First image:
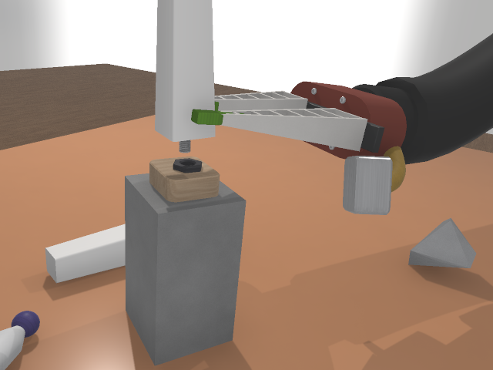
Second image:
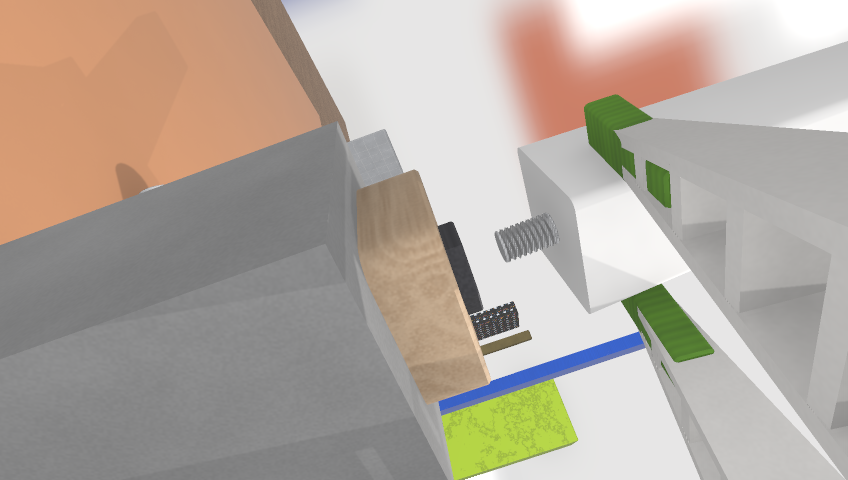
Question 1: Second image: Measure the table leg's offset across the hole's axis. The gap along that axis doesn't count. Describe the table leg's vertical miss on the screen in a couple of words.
Too far up

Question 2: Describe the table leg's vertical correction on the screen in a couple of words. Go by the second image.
Move it down

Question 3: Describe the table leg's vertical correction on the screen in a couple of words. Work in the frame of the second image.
Move it down

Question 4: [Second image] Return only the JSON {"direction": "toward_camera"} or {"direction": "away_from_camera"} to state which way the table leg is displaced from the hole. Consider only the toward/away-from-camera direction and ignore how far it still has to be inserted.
{"direction": "away_from_camera"}

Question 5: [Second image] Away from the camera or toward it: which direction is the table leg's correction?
Toward the camera.

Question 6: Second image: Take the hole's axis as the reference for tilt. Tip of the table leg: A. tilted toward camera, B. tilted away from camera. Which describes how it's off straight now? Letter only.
A

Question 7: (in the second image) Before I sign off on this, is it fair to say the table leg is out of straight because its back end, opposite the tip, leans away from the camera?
Yes

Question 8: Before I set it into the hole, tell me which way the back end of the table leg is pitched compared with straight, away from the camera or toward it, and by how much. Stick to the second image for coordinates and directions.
Away from the camera by 2°
